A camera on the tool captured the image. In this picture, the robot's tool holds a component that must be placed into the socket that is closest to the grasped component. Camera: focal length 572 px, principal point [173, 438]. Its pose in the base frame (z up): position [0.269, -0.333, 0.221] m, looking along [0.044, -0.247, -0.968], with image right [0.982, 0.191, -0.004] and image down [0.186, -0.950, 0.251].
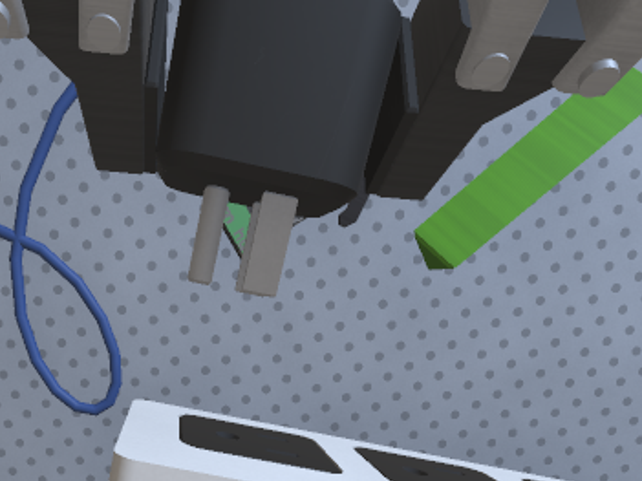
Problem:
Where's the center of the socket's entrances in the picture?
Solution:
[254, 440]
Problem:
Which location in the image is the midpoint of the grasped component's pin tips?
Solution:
[228, 289]
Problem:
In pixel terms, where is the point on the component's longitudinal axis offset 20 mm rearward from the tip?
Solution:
[251, 180]
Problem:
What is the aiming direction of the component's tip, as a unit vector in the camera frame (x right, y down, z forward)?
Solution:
[-0.19, 0.95, 0.25]
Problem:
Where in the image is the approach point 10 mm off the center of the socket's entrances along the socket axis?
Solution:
[264, 395]
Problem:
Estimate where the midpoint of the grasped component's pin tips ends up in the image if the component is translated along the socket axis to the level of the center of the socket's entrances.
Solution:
[197, 434]
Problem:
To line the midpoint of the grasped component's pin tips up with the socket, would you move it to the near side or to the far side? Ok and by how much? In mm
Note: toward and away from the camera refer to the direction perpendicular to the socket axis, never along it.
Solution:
6.1 mm to the far side
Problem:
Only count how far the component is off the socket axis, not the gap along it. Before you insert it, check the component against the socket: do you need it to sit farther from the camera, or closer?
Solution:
Farther
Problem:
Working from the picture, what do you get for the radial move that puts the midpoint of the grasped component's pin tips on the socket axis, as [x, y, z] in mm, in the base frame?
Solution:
[12.7, 0.0, -4.4]
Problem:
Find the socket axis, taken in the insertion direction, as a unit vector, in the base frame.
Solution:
[0.00, -1.00, 0.00]
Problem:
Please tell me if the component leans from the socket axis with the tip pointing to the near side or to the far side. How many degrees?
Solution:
0°
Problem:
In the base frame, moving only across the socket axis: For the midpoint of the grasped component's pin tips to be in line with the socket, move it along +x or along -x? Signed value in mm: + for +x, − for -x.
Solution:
12.7
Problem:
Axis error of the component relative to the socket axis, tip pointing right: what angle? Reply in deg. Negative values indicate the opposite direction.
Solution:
0
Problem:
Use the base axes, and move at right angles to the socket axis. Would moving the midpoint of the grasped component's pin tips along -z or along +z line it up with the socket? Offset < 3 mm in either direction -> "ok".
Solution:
-z
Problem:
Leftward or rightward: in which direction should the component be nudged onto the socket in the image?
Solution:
Rightward
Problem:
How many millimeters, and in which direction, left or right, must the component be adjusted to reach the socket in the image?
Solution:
12.0 mm, right
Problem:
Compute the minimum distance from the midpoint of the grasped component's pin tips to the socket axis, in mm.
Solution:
13.4
